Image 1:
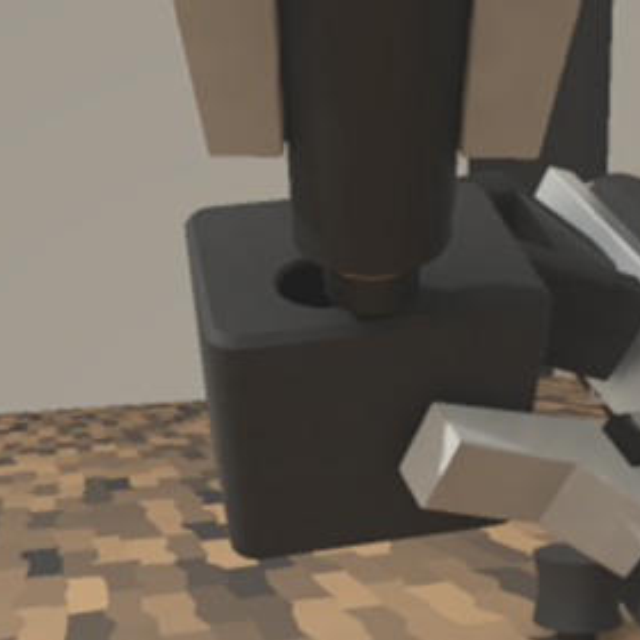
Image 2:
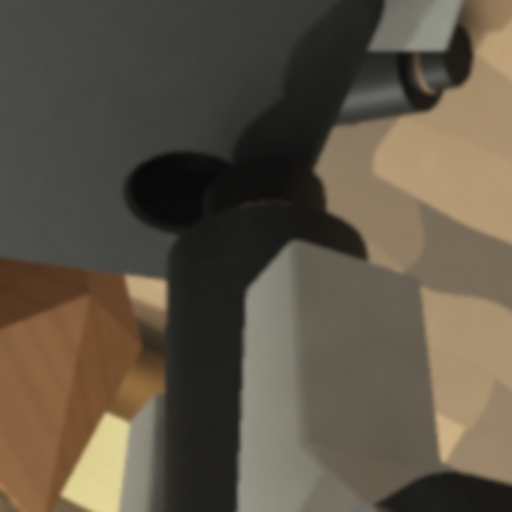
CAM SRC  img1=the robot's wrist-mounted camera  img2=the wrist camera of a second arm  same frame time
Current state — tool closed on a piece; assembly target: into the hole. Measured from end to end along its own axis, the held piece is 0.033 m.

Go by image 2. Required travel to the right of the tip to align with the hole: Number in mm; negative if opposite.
-6.3
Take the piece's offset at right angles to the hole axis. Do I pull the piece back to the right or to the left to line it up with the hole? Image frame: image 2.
left
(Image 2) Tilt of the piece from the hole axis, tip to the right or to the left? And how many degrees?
3.1° left
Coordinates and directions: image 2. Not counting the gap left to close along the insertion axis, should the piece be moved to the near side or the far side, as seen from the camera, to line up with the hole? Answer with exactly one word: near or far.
far
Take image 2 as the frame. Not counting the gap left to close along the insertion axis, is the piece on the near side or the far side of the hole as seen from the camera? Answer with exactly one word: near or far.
near
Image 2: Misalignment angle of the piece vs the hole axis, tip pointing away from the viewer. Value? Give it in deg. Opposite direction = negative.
-2.1
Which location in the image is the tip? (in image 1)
(371, 288)
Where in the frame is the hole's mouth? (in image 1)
(324, 280)
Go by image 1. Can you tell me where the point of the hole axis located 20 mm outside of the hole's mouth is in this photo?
(320, 85)
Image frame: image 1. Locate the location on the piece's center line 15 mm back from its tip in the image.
(372, 146)
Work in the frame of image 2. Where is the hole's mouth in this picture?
(187, 195)
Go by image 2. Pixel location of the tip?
(264, 193)
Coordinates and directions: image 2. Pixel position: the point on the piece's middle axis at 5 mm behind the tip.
(265, 246)
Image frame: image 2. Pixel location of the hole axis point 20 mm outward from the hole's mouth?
(172, 405)
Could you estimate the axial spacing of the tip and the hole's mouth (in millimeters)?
1.8
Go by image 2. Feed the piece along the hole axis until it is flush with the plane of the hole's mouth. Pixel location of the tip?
(265, 175)
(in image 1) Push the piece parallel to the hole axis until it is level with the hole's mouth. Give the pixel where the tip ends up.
(371, 304)
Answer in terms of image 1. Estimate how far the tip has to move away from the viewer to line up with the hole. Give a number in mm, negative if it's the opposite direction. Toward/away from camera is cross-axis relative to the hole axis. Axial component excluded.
4.8
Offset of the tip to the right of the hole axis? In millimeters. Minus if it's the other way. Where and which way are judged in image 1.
5.0
